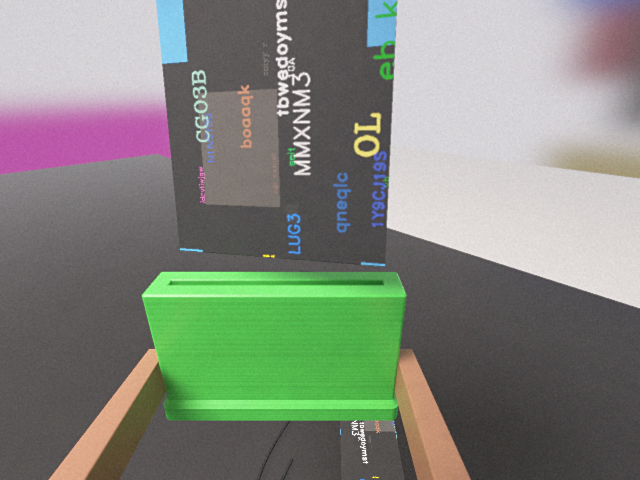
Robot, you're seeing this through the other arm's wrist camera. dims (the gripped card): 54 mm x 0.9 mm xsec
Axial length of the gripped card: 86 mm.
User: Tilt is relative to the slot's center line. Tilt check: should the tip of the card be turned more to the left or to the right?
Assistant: right
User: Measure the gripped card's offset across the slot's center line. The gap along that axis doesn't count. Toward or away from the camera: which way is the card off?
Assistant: Toward the camera
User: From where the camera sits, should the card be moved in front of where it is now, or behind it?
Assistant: behind
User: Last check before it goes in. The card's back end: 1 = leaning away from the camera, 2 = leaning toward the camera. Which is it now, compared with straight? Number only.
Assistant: 1
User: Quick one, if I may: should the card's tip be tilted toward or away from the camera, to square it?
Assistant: Away
